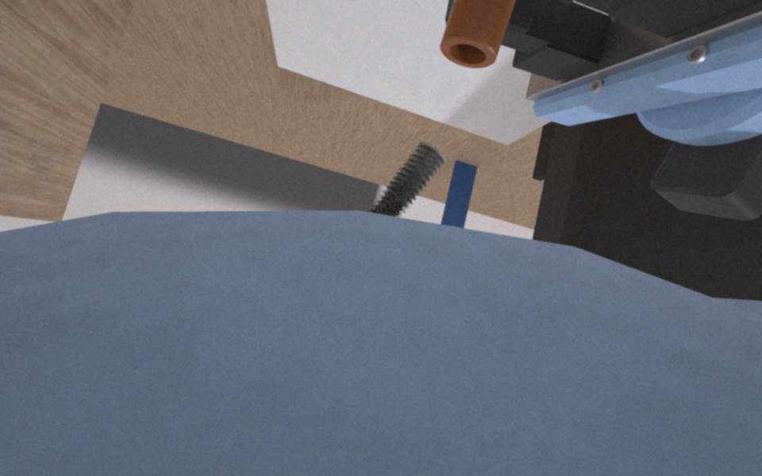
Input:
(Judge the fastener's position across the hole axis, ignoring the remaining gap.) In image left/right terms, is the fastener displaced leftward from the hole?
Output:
Yes
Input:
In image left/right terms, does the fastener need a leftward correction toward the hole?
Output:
No
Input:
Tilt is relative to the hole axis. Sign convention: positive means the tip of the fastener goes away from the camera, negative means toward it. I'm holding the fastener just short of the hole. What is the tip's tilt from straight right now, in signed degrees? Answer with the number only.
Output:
4
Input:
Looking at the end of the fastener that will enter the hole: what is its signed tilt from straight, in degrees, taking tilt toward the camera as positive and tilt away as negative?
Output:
-4°
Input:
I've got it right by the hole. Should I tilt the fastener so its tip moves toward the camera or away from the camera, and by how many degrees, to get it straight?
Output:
Tip toward the camera, 4°
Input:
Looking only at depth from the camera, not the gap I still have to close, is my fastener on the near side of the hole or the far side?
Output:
It's on the near side.
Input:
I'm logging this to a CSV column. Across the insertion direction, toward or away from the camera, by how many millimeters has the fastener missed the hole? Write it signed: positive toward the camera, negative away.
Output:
4.7
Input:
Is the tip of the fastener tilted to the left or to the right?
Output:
The tip is tilted to the right.
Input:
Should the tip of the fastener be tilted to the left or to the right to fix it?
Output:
The tip should be tilted to the left.
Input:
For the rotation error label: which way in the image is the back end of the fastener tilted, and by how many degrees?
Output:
Left, 21°
